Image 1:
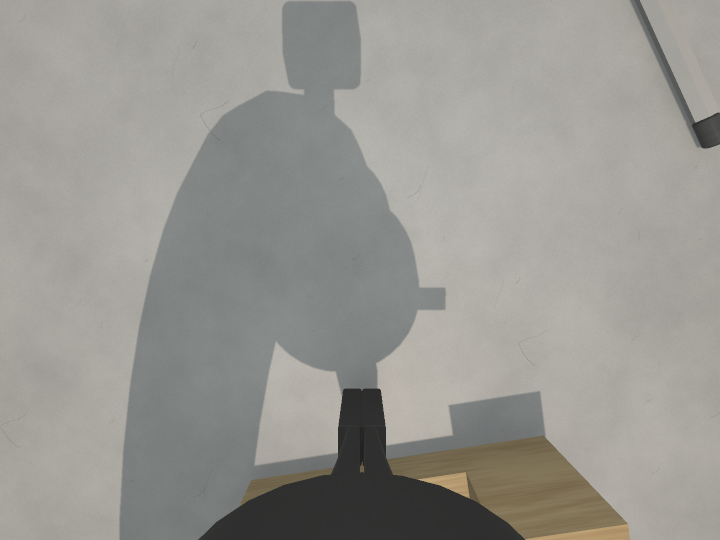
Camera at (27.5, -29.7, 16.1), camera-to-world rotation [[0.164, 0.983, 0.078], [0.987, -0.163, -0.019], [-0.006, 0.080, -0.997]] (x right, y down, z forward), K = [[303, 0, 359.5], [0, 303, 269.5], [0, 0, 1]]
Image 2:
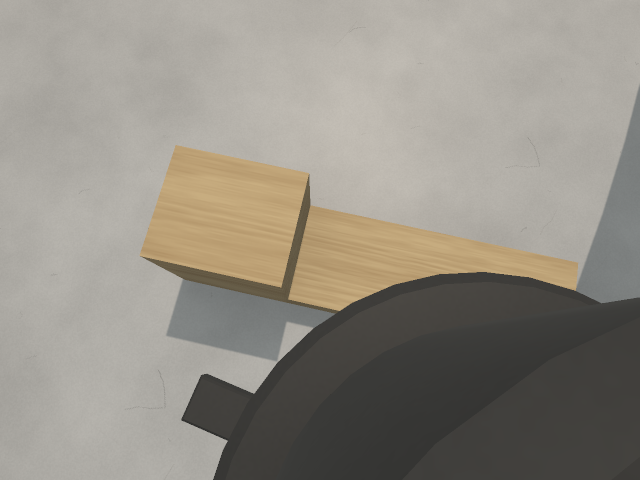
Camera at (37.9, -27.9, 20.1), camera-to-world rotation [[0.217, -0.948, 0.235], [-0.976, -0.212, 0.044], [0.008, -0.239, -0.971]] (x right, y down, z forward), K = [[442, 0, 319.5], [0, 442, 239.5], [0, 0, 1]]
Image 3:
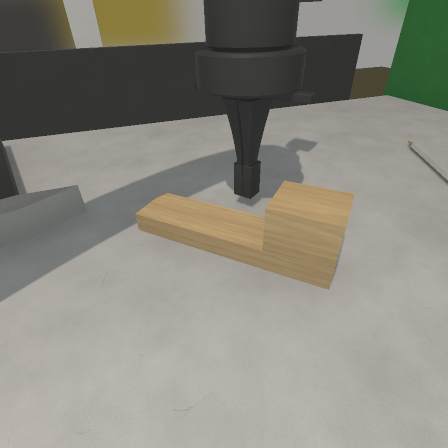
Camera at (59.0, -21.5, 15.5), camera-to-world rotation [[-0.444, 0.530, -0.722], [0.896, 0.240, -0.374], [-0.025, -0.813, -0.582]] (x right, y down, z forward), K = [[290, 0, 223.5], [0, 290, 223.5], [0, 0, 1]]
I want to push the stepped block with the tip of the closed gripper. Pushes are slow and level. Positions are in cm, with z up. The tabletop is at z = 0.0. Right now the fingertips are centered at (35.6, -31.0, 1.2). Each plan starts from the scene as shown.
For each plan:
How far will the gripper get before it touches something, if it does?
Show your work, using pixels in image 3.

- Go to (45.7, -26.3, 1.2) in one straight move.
Path of the gripper's tip: (246, 192) to (252, 274)
Height above the table: 1.2 cm to 1.2 cm
After 3.4 cm, a finger hits the stepped block at (251, 213).
Answer: About 3.4 cm

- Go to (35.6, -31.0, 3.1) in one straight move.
Path of the gripper's tip: (246, 192) to (247, 175)
Height above the table: 1.2 cm to 3.1 cm
Nothing is in the way.
Answer: All the way

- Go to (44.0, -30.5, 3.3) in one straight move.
Path of the gripper's tip: (246, 192) to (209, 220)
Height above the table: 1.2 cm to 3.3 cm
Nothing is in the way.
Answer: All the way

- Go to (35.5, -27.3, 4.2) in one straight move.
Path of the gripper's tip: (246, 192) to (286, 171)
Height above the table: 1.2 cm to 4.2 cm
Nothing is in the way.
Answer: All the way
